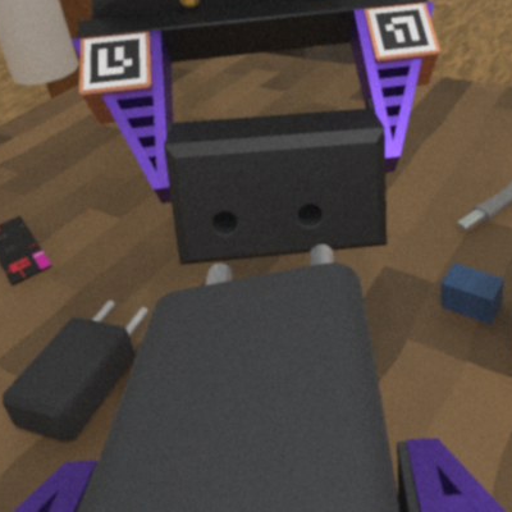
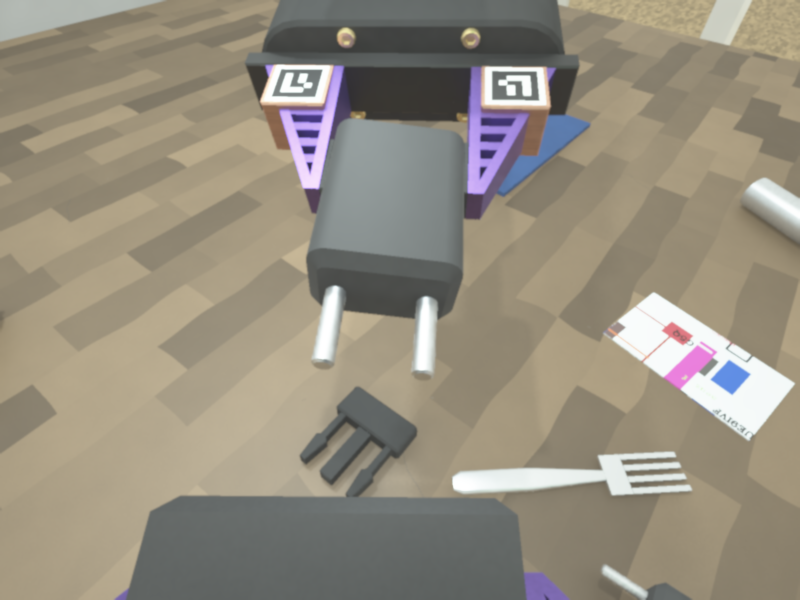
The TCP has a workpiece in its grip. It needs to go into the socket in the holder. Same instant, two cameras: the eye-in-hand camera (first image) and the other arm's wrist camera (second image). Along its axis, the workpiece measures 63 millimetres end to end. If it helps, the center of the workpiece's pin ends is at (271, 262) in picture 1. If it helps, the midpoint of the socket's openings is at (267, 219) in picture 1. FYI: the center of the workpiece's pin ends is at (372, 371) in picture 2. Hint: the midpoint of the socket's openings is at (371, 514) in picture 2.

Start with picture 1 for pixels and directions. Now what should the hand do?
Tilt the workpiece's rear end 3° right, pivoting on its leading end. Roll it 8° clockwise, as seen from its rear end. Move the workpiece 3.2 mm away from the camera. Then slide it straight in.

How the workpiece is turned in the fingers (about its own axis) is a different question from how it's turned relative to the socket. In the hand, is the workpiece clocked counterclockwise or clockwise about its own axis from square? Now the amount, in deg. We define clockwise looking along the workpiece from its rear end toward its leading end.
8° counterclockwise

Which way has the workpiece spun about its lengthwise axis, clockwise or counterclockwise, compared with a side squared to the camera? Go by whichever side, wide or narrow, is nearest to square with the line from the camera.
counterclockwise
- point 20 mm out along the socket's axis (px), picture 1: (268, 266)
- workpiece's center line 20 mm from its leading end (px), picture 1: (265, 333)
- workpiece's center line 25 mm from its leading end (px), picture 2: (385, 266)
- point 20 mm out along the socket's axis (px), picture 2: (376, 399)
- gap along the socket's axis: 24.3 mm
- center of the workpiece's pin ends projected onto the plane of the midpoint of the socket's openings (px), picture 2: (365, 511)
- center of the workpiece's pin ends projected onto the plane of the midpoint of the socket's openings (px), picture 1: (269, 206)

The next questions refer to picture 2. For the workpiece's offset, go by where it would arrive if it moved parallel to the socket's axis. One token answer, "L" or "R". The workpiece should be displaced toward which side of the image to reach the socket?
R
